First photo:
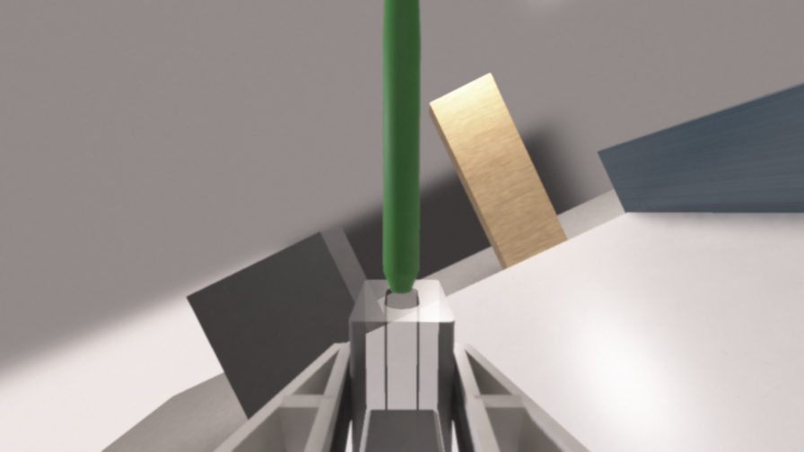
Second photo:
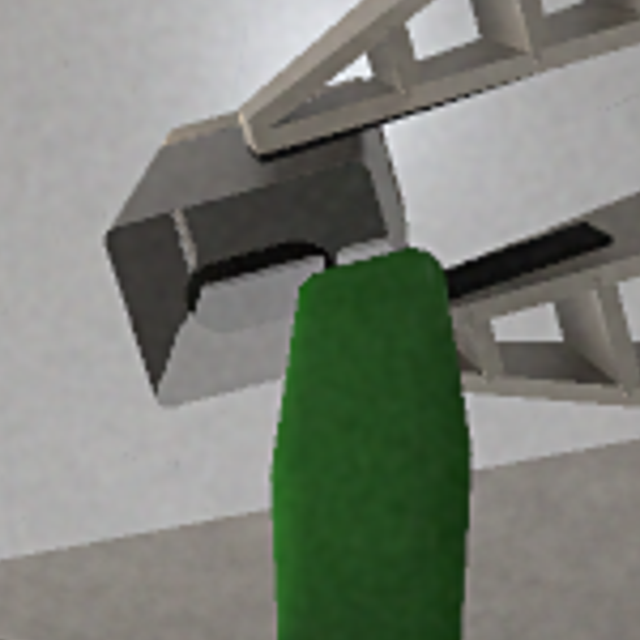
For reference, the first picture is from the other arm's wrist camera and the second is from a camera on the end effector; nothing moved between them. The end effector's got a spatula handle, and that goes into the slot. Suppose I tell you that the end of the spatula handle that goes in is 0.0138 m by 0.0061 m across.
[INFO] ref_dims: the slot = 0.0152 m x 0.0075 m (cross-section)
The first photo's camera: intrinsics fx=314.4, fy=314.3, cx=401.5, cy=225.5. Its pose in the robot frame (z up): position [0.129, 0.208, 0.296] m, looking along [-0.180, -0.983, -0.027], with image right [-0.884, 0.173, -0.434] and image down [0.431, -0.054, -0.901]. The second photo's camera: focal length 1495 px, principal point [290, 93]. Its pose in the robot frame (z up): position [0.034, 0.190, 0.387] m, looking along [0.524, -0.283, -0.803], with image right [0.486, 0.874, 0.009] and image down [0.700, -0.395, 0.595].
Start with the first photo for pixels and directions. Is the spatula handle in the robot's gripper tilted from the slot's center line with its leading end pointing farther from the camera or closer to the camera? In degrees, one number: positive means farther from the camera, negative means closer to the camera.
0

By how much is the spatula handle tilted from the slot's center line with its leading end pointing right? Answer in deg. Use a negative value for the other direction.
0

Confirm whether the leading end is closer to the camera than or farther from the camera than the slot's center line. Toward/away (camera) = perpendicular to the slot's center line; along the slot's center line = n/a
closer

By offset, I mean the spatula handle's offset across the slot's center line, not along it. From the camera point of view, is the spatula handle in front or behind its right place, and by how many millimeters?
In front, 11.2 mm
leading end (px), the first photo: [401, 286]
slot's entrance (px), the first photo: [401, 296]
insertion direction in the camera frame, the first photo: [0.00, 0.99, 0.11]
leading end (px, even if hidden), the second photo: [371, 277]
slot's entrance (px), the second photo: [260, 287]
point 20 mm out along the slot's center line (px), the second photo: [243, 360]
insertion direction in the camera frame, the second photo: [0.05, -0.19, 0.98]
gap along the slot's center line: 5.8 mm
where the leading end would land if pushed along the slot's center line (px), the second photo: [371, 259]
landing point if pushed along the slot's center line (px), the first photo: [401, 316]

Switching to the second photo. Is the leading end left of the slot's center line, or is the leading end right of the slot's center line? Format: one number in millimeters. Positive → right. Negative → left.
10.4
